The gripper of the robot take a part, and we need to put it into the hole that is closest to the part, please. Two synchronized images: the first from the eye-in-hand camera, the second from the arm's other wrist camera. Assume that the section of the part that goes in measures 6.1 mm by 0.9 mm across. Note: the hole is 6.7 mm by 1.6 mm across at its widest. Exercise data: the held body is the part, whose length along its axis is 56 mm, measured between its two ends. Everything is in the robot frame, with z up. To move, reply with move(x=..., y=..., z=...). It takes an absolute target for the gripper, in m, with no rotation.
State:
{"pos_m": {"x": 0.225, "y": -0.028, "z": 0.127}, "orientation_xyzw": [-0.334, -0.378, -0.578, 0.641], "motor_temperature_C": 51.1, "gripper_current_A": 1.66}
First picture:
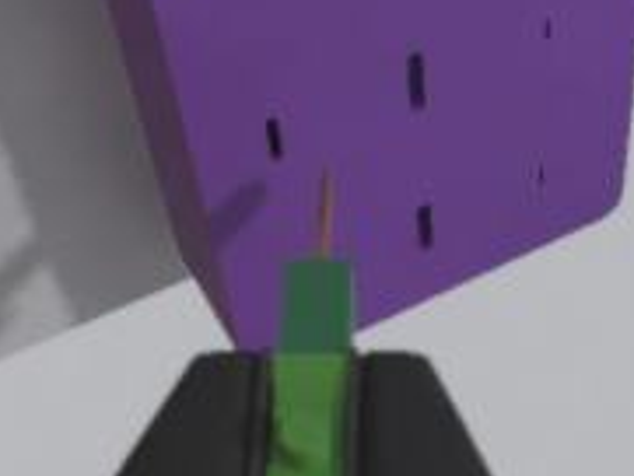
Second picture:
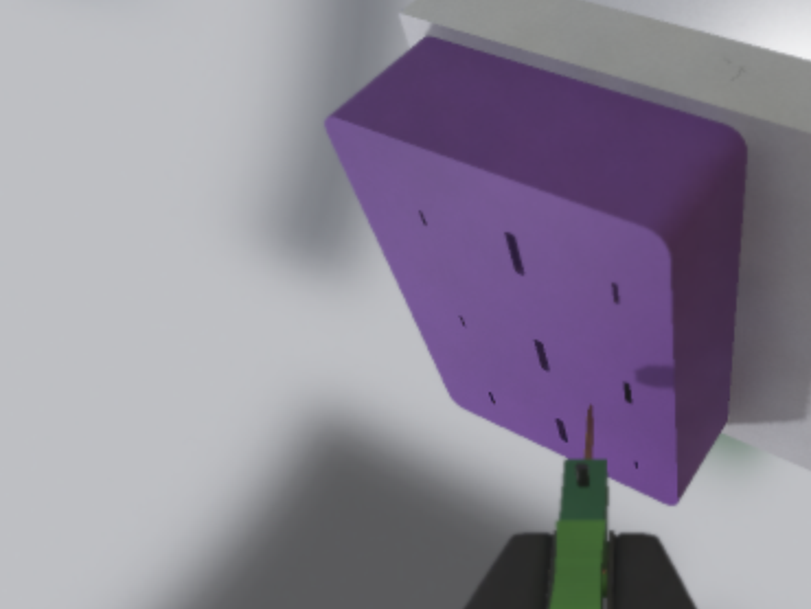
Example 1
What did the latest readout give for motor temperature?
51.1 C
